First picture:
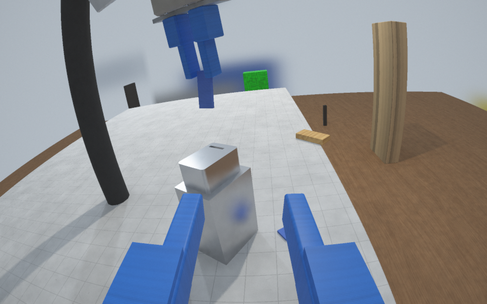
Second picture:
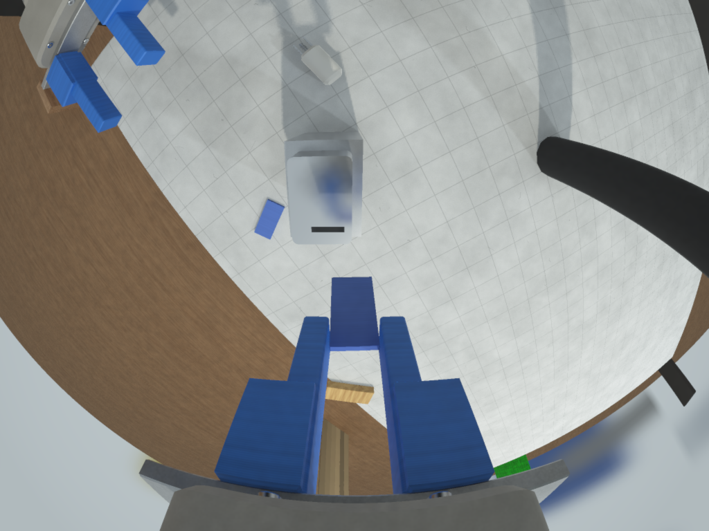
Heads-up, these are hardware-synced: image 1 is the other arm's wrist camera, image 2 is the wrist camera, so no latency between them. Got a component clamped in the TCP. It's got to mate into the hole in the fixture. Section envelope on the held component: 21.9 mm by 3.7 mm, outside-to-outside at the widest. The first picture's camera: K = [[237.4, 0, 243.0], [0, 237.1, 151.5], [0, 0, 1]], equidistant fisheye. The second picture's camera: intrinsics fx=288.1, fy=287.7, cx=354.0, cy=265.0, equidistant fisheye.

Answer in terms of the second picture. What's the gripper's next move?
Swing the component's back end 9 degrees toward the viewer, pivoting on its tip. Move the component 1.7 cm to the left and 1.0 cm toward the viewer. Then guide it straight in.
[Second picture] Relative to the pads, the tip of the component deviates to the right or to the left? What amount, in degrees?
left, 2 degrees
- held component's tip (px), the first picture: (206, 108)
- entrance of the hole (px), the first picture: (216, 147)
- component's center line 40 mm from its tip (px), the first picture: (204, 75)
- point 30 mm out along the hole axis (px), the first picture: (212, 123)
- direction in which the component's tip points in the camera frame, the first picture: [0.05, 0.96, 0.28]
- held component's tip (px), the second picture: (351, 279)
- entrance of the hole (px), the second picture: (327, 229)
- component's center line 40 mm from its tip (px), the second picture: (354, 338)
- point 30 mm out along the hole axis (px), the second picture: (324, 249)
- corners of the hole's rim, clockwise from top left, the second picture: (311, 226), (344, 226), (344, 232), (311, 232)
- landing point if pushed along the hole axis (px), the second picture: (351, 244)
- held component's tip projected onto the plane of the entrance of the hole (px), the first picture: (212, 142)
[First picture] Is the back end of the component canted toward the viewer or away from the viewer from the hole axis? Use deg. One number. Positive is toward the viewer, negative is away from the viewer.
-7
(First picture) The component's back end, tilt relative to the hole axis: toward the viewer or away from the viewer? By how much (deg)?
away, 7 degrees
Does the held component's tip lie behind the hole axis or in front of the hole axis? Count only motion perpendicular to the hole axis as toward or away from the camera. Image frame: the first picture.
behind
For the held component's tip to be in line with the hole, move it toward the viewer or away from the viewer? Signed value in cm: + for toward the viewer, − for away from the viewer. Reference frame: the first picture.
+1.9
